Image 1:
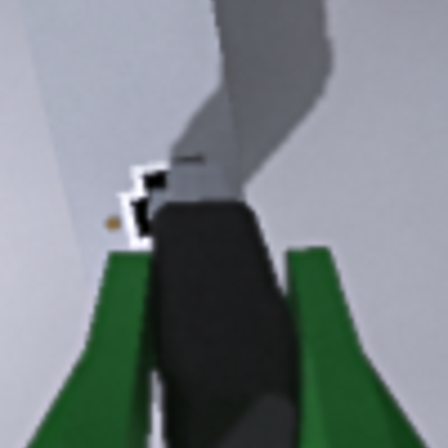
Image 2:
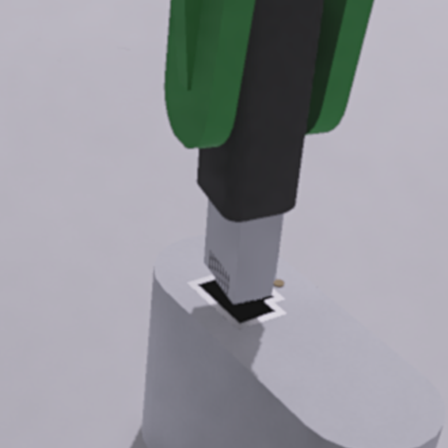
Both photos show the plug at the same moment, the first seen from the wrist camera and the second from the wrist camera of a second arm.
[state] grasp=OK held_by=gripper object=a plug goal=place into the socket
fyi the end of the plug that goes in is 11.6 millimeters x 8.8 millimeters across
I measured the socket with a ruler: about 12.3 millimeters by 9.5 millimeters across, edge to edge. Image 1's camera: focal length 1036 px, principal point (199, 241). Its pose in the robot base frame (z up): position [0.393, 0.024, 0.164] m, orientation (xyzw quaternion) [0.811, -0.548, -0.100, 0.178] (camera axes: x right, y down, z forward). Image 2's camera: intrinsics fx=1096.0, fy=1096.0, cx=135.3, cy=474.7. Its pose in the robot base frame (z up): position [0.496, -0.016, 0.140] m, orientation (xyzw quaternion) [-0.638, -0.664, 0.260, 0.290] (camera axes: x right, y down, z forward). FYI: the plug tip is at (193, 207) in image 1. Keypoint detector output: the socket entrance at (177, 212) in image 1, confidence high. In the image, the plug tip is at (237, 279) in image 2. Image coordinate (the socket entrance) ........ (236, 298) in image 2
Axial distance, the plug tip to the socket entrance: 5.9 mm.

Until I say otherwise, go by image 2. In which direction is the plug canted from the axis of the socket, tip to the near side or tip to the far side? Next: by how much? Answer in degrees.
Far side, 1.7°
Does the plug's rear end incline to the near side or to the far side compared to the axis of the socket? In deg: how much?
Near side, 1.7°
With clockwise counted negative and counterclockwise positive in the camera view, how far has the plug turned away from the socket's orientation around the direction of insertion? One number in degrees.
-10.8°
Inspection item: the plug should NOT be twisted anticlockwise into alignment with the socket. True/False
False
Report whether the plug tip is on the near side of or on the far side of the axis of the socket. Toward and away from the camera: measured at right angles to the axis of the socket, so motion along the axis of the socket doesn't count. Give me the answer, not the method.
Near side
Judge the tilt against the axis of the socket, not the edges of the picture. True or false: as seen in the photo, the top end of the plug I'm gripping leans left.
True
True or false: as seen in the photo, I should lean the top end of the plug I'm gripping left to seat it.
False
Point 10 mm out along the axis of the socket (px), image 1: (178, 242)
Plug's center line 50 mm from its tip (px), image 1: (237, 427)
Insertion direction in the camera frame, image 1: [-0.03, -0.40, 0.92]
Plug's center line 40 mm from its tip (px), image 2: (261, 28)
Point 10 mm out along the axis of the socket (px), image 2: (243, 245)
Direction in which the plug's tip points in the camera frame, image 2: [-0.01, 0.70, 0.71]
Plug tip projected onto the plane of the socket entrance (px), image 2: (232, 310)
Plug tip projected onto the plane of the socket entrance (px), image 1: (192, 190)
